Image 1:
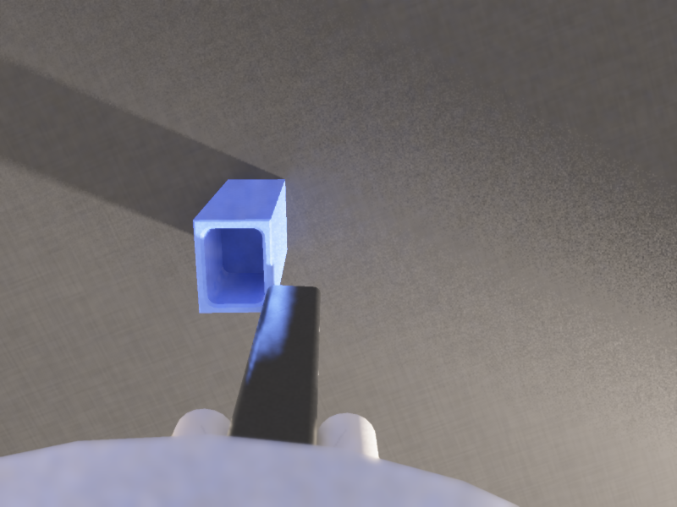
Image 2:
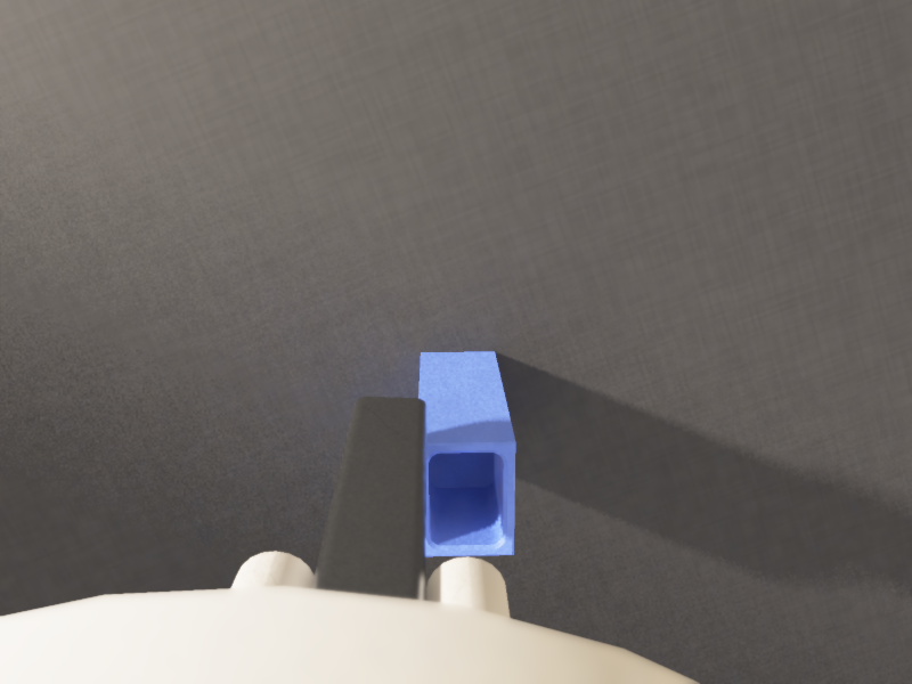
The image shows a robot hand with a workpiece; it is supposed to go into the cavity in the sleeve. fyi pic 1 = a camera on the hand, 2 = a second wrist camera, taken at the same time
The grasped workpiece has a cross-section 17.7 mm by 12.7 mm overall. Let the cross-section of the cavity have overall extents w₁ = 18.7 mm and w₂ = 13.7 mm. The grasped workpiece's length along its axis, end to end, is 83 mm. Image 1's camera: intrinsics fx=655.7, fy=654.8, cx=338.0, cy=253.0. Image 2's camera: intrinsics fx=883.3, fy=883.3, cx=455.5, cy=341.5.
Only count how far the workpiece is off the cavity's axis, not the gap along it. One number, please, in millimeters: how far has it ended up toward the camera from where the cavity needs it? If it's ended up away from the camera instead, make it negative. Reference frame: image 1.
-8.3 mm

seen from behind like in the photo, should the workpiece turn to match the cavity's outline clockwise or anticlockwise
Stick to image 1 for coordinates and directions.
anticlockwise

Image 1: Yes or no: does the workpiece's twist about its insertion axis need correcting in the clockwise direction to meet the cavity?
No

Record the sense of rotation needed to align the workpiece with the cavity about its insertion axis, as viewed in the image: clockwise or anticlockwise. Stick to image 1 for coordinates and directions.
anticlockwise

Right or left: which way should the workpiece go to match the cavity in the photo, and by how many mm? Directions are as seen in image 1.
Left, 16.6 mm

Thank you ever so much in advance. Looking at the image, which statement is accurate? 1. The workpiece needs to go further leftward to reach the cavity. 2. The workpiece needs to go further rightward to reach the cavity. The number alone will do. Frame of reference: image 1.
1
